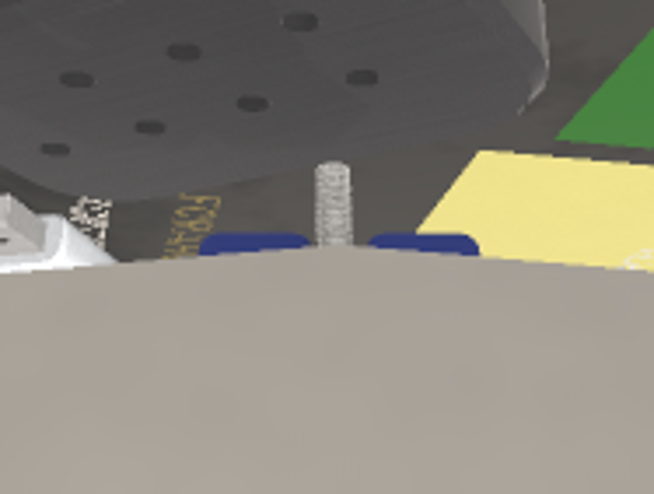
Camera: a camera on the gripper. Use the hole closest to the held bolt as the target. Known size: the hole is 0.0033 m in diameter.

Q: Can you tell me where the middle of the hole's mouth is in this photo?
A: (362, 78)
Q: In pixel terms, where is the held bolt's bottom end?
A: (332, 169)
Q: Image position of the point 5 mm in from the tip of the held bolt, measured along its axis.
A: (334, 225)
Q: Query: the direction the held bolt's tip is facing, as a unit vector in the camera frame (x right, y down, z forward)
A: [-0.03, -0.86, 0.51]
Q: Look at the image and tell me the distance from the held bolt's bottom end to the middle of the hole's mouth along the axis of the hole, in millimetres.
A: 8.8 mm
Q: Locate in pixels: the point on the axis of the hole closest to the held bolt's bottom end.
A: (363, 170)
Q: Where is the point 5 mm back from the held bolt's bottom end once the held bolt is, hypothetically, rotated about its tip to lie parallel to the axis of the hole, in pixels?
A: (332, 225)
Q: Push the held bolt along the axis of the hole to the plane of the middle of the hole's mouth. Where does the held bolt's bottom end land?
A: (332, 76)
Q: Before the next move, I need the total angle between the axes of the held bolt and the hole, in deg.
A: 2°
